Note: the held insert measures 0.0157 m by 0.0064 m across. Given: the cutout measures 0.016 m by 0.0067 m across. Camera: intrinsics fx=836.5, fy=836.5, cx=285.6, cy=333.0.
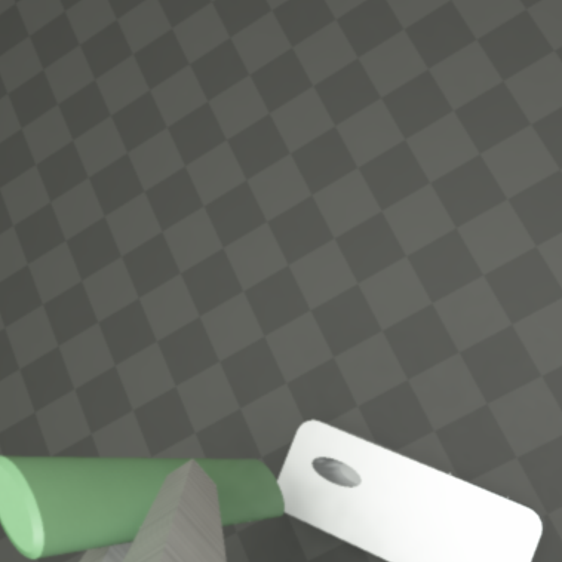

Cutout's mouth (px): [336, 472]
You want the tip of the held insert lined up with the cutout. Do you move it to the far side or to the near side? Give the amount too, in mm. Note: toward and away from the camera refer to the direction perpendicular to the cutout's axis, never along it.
Near side, 6.4 mm
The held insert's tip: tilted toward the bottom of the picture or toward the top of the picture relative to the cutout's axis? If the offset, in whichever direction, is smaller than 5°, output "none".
none
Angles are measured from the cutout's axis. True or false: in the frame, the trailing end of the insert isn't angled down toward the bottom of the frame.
False
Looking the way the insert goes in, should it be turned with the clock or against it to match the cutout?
Against it
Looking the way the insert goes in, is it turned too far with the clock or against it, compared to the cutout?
With it
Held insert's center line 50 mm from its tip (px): [174, 494]
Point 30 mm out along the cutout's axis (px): [305, 468]
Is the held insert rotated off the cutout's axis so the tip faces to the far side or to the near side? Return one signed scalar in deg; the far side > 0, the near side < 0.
-1
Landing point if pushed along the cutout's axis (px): [313, 489]
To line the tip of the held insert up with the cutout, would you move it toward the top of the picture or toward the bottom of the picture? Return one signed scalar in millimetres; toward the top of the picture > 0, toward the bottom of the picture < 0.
5.6
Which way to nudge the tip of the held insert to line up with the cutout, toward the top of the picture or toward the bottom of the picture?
Up
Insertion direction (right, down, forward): [0.32, 0.19, 0.93]
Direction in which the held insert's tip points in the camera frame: [0.34, 0.14, 0.93]
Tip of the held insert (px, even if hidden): [267, 487]
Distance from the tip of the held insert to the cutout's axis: 8.5 mm
